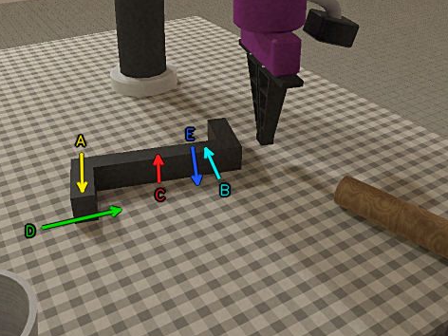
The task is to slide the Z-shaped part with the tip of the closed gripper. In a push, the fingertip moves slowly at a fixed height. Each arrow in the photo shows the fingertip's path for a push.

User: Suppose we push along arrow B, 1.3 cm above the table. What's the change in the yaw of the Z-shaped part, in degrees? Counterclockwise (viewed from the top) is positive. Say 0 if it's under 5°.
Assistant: 20
